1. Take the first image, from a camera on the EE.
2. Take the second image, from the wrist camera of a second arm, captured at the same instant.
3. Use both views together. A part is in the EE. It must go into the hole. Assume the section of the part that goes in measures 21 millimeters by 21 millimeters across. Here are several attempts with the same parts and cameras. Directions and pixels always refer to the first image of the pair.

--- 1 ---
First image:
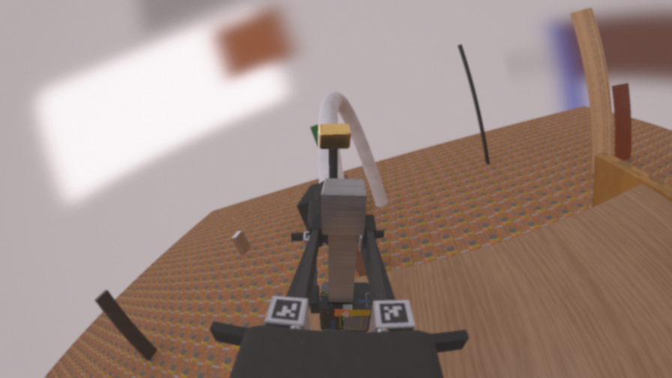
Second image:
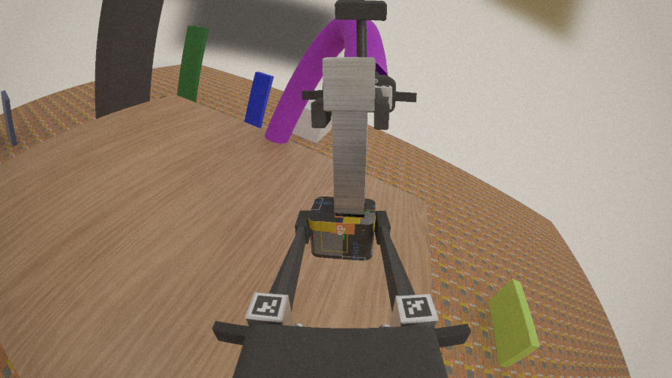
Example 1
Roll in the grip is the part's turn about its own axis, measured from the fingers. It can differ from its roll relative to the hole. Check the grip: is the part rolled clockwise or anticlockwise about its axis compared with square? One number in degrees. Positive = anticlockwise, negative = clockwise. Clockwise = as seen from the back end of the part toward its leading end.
0
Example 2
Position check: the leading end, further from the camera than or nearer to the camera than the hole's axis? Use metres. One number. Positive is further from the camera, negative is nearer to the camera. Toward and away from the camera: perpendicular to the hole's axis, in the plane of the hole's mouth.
0.000
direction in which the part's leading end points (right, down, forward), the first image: [-0.01, 0.93, 0.38]

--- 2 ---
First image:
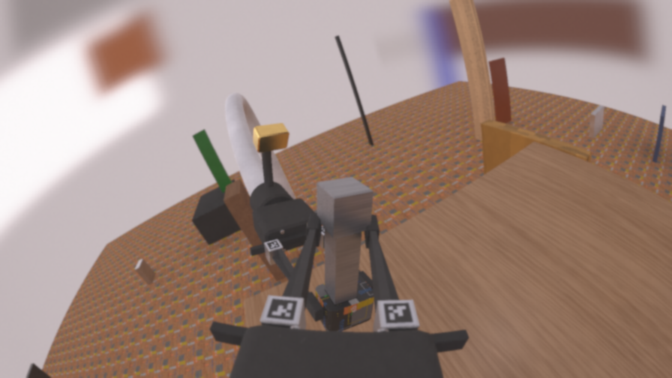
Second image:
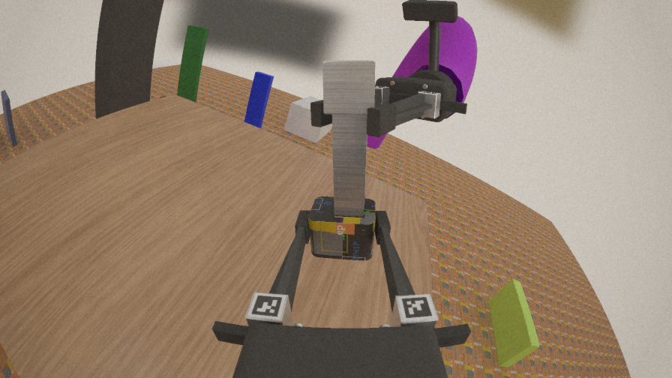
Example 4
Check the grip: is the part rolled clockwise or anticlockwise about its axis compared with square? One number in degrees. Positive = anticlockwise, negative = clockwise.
28
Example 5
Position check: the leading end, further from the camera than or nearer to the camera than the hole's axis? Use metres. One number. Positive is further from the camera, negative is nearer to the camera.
0.000
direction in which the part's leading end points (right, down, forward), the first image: [-0.02, 0.92, 0.38]

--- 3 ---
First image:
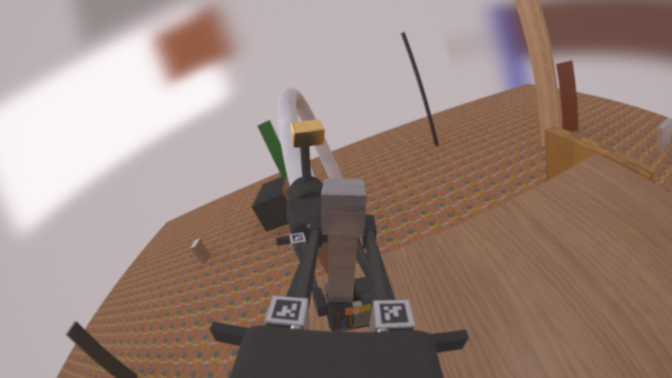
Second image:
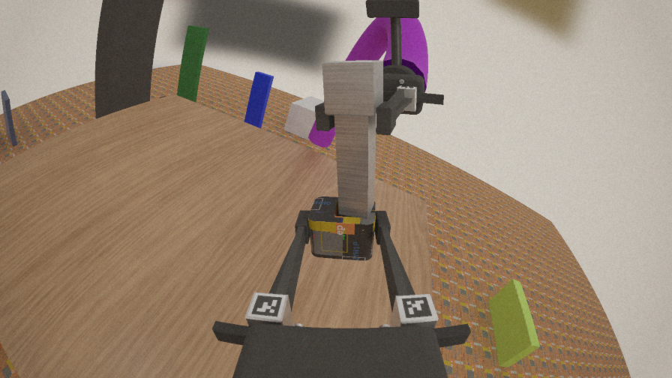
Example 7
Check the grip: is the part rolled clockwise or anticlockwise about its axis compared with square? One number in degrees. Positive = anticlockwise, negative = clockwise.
0
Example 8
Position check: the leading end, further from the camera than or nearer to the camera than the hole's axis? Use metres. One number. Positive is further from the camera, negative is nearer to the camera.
-0.001
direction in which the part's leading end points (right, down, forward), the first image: [-0.01, 0.93, 0.38]

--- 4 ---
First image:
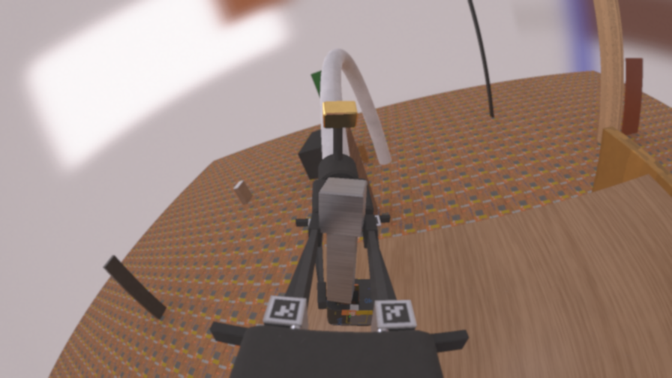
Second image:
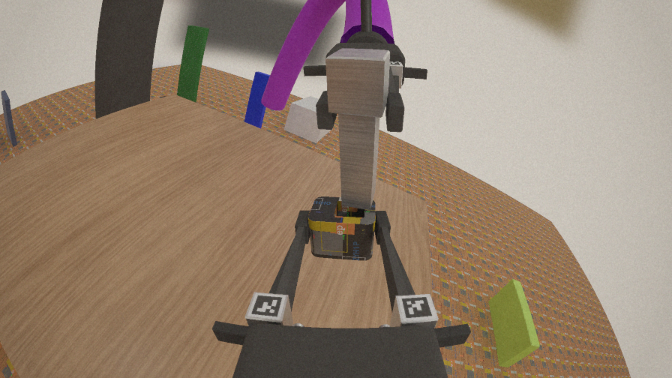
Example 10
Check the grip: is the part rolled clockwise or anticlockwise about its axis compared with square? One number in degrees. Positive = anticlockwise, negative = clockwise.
-9
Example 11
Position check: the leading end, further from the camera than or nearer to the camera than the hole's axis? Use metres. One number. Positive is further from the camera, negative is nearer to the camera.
-0.004
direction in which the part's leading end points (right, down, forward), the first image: [-0.01, 0.93, 0.38]

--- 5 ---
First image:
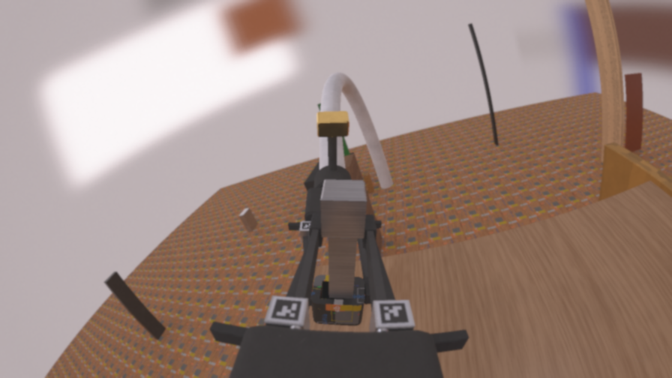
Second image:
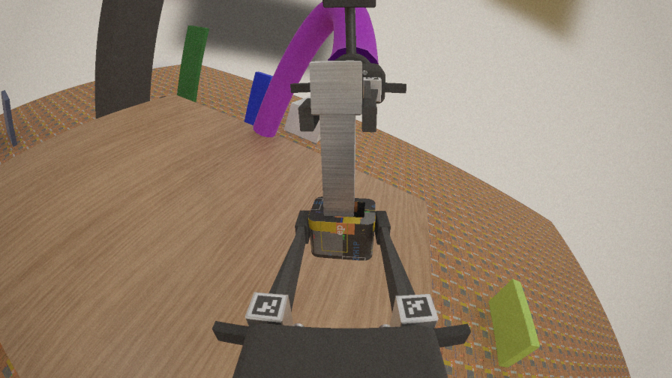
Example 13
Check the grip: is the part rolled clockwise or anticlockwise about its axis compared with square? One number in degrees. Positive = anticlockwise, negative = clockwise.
0
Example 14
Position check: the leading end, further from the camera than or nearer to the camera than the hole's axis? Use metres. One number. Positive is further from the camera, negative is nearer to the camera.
0.001
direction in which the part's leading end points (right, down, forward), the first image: [-0.01, 0.89, 0.46]
